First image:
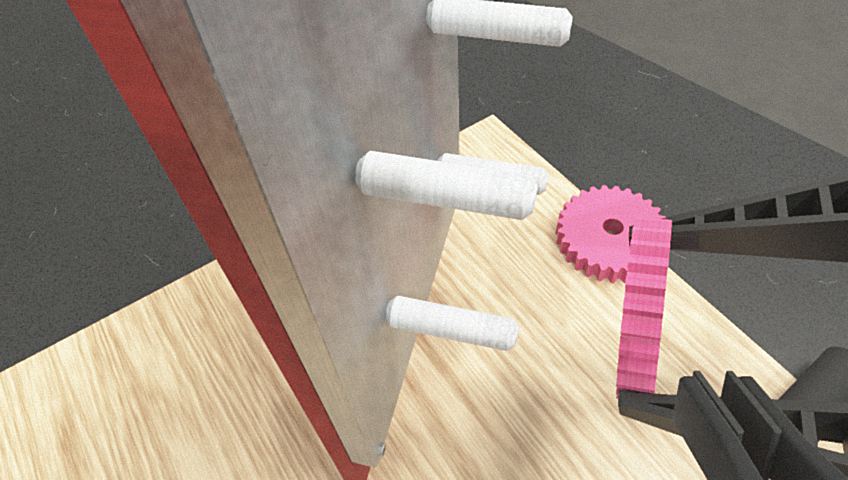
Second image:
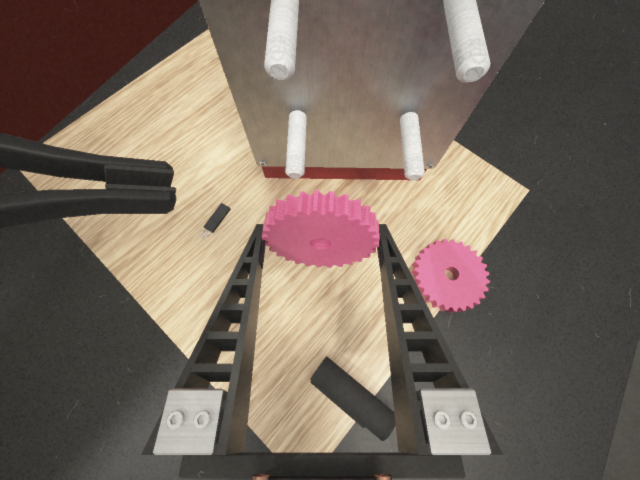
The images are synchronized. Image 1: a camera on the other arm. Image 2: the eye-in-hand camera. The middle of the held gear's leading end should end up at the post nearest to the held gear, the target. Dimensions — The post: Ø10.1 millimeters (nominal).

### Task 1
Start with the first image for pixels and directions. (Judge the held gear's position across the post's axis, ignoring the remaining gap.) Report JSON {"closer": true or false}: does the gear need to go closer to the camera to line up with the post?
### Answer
{"closer": true}
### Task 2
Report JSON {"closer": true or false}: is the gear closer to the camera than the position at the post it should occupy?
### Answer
{"closer": false}
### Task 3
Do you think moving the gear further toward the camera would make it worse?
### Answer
No
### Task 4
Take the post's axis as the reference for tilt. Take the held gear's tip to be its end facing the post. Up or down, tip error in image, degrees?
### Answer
Down 3°
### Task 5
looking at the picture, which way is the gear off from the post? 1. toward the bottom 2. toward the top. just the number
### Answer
2
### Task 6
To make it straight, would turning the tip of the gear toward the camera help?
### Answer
Yes
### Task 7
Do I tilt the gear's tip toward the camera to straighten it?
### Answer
Yes.
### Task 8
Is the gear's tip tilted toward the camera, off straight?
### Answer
No.
